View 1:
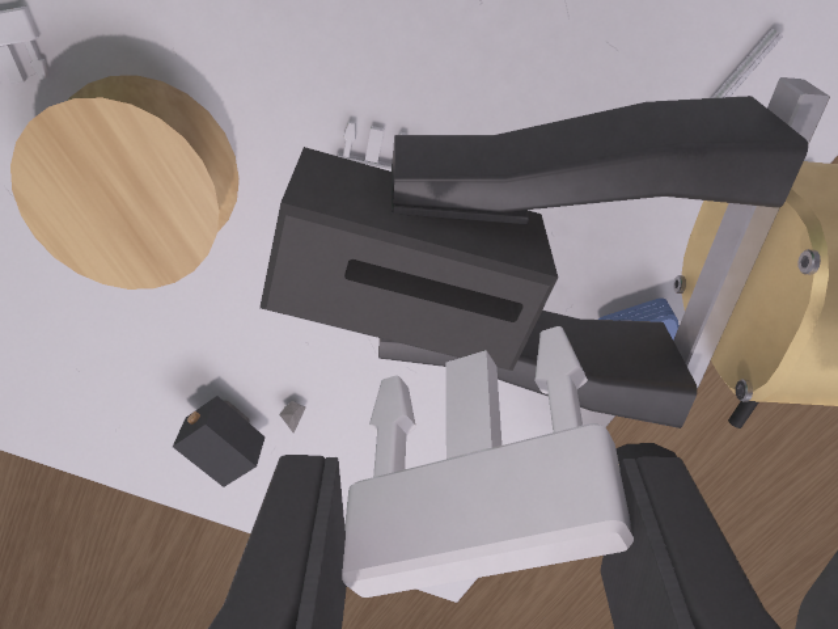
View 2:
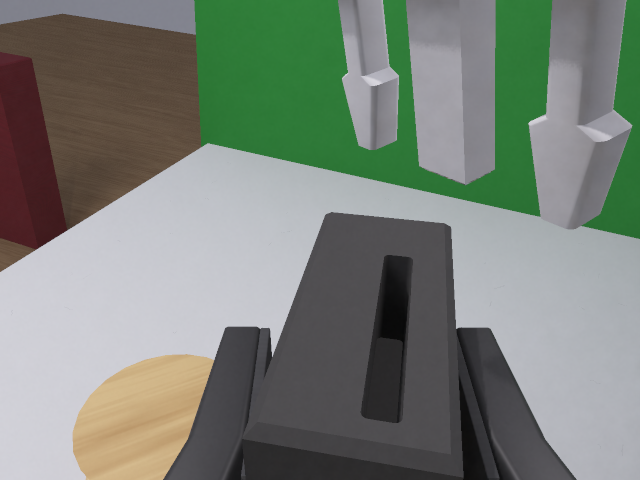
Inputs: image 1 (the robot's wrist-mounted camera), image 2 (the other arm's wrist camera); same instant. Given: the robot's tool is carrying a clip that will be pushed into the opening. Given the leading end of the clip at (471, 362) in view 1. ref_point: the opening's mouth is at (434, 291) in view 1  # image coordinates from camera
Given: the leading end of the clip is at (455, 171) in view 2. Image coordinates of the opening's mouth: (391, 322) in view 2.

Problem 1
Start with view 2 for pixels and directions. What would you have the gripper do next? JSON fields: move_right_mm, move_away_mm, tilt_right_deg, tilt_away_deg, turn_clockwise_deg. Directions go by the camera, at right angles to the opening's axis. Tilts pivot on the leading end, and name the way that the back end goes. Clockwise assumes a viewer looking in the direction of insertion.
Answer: {"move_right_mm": -5.5, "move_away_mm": 4.5, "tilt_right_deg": 10, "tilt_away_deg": 3, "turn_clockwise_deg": 43}

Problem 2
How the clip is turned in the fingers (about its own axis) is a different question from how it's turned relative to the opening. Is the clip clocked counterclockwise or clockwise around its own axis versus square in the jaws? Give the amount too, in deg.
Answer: 26° counterclockwise
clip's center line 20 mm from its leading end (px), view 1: (475, 468)
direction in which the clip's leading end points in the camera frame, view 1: [0.03, -0.71, 0.70]
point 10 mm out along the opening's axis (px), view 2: (397, 265)
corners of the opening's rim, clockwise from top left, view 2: (384, 254), (413, 257), (402, 424), (359, 417)
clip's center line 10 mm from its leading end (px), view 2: (452, 83)
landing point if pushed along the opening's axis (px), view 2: (428, 349)
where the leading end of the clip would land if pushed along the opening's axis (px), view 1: (465, 276)
